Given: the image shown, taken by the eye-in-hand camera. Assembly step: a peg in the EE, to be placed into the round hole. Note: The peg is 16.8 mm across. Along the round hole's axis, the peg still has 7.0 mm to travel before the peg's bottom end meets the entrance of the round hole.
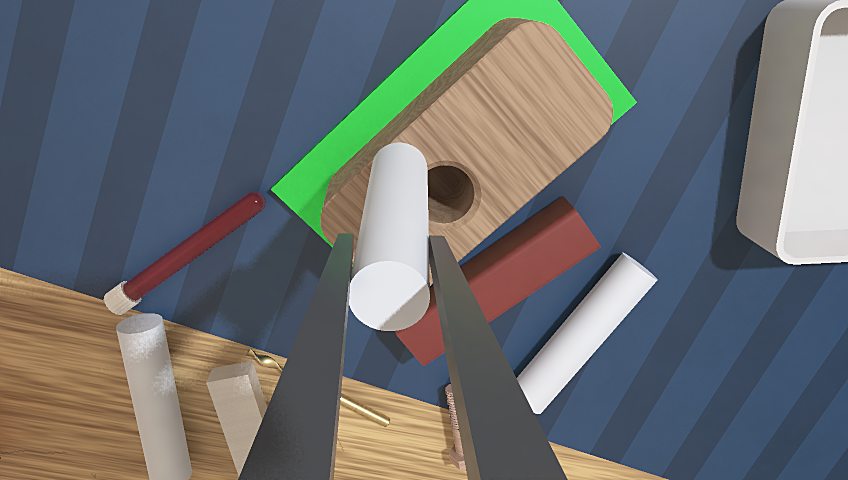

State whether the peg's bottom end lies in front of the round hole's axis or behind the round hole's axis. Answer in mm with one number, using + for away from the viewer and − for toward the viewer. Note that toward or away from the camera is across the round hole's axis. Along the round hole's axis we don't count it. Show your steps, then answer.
Tip at [399, 169], round hole at [444, 196]
Gap along the axis ≈ 7.0 mm
Pushed straight in, it lands at [398, 163]
Its miss has a component of 42.8 px toward the viewer
Scale that way ≈ 3.07 px/mm
Offset = 42.8 / 3.07 = 13.9 mm
Final answer: -13.9
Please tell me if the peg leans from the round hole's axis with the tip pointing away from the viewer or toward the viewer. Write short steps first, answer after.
Tip at [399, 169]
50 mm back along its center line: [393, 245]
If it were straight, that would be at [406, 223]
The difference has a component of 19.4 px away from the viewer
At about 4.04 px/mm, that's 19.4 / 4.04 = 4.8 mm
Its rear end leans asin(4.8 / 50) = 6° that way, so its tip points toward the viewer
Final answer: Toward
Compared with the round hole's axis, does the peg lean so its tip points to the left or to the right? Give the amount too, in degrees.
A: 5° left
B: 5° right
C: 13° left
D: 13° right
B
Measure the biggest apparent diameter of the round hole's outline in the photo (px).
61 px
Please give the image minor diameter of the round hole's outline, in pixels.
58 px
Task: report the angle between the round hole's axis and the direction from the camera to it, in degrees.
18°
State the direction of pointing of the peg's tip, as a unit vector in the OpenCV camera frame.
[0.00, -0.45, 0.89]
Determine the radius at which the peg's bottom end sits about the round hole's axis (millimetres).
18.2 mm
